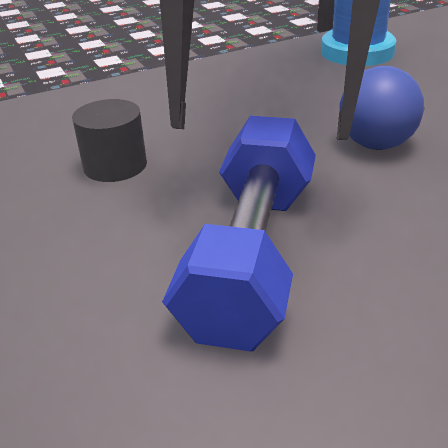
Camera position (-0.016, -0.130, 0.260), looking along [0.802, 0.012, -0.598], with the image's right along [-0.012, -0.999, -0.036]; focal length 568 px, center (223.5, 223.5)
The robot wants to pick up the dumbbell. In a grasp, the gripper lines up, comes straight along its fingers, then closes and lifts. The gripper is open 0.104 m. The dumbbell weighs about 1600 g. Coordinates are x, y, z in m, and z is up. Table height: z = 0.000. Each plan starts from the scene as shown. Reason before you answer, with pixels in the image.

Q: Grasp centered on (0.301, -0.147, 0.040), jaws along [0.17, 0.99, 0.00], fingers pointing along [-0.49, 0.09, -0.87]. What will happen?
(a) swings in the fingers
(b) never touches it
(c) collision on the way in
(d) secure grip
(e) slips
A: Open fingertips: (180, 198) and (333, 208)
Their height above the table: 0.040 m
Way in: clear.
The fingers overlap it by 0.005 m from their tips.
They meet a corner or a slope.
That's too steep for friction to hold.
Answer: e

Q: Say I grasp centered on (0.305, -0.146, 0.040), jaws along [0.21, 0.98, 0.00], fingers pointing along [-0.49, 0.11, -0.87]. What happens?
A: Open fingertips: (180, 194) and (331, 207)
Their height above the table: 0.040 m
Way in: clear.
The fingers overlap it by 0.006 m from their tips.
They meet a corner or a slope.
That's too steep for friction to hold.
Answer: It slips out of the fingers as they lift.
